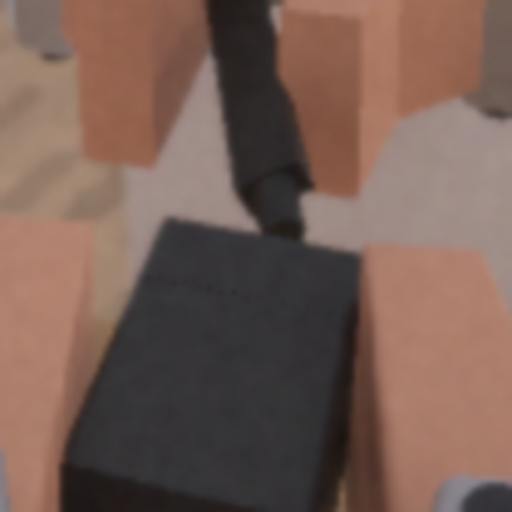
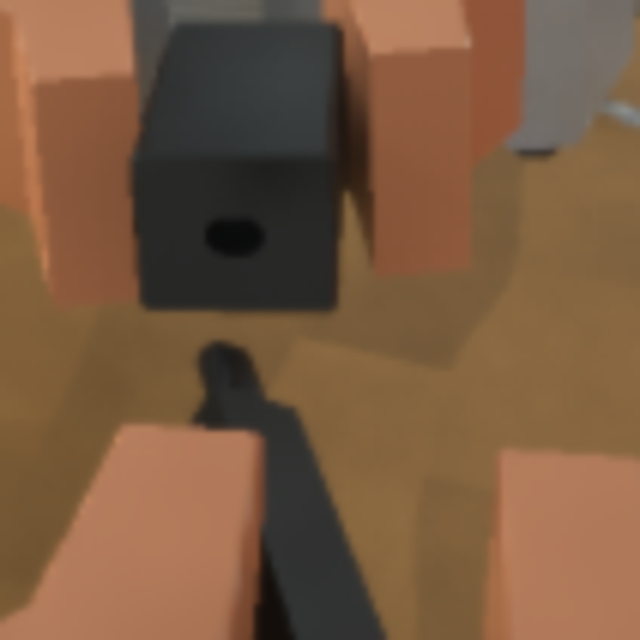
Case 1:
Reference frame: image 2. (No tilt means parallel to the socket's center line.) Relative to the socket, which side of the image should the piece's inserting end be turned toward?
Right

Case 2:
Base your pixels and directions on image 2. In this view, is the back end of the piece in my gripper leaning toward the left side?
No

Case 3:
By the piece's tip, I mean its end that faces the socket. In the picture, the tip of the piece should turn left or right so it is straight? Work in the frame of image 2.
right

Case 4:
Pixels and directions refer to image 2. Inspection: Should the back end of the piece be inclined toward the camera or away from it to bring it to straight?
The back end should be inclined 2.9° away from the camera.

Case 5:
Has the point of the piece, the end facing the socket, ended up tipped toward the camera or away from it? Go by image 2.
Away from it

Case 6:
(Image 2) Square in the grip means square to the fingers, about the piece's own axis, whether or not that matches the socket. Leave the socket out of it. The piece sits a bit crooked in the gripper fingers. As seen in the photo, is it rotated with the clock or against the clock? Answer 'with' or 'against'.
with

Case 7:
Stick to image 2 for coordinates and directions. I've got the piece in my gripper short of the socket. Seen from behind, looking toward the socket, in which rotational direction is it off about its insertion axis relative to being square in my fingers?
Clockwise

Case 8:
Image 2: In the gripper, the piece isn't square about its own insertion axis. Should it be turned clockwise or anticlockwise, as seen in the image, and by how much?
anticlockwise, 27.4°

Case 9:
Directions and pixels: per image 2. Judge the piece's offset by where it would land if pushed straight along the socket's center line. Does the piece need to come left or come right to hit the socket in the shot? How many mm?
Left, 0.7 mm

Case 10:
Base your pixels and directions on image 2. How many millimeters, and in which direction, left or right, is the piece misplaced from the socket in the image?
0.7 mm, right

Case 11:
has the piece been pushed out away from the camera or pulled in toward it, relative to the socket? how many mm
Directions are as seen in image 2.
pushed out away from the camera, 2.2 mm

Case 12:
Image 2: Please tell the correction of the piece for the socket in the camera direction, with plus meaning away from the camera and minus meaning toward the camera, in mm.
-2.2 mm

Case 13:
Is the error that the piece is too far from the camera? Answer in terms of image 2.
Yes

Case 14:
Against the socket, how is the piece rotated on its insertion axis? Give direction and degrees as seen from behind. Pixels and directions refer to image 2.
Clockwise 30.2°

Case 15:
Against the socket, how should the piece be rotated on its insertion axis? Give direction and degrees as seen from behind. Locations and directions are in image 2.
Anticlockwise 30.2°
